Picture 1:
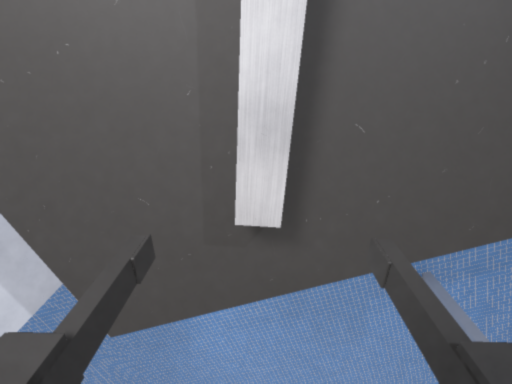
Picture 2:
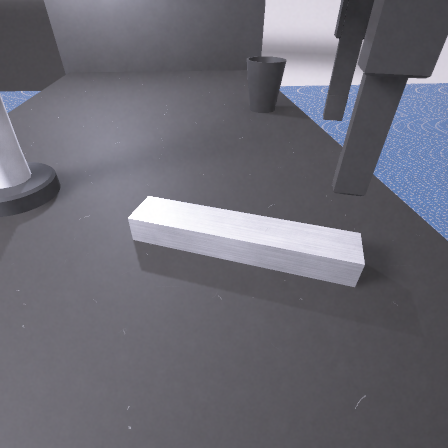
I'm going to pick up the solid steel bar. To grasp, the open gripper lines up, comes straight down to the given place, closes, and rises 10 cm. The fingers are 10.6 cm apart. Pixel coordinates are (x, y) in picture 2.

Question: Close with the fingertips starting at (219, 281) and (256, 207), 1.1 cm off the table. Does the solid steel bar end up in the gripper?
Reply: Yes
